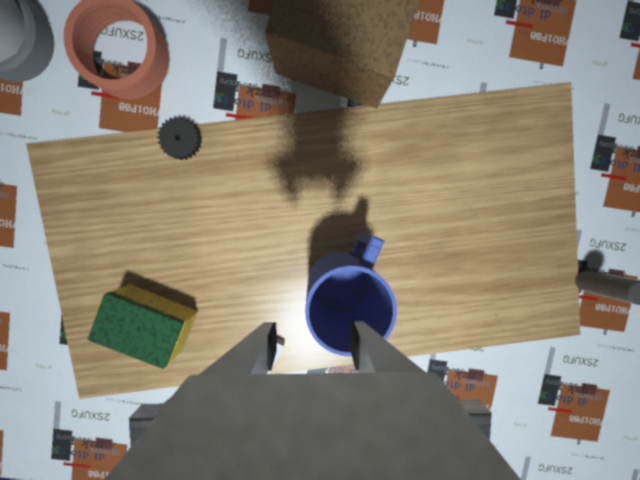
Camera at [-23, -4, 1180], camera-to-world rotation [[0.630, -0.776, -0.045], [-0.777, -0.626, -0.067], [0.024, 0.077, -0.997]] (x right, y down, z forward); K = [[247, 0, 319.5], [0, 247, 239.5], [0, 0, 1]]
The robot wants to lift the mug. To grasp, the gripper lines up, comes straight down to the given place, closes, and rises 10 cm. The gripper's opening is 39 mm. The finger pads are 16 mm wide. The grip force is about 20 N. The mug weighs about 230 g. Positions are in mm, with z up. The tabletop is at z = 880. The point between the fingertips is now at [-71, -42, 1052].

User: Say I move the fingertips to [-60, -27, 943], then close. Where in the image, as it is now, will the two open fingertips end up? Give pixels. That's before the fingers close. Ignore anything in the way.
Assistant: [288, 265] and [328, 265]

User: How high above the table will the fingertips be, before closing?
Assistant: 63 mm

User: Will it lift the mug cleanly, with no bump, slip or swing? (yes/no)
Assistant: no

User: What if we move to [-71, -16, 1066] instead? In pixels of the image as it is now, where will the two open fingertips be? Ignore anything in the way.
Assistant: [228, 316] and [311, 315]

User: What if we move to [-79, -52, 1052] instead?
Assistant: [283, 358] and [355, 357]

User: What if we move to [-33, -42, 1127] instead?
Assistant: [334, 361] and [506, 360]

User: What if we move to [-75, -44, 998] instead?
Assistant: [285, 308] and [337, 308]

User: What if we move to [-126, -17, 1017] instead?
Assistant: [204, 351] and [262, 350]

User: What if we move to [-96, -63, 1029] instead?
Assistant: [283, 369] and [344, 368]

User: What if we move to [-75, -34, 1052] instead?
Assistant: [259, 333] and [333, 332]
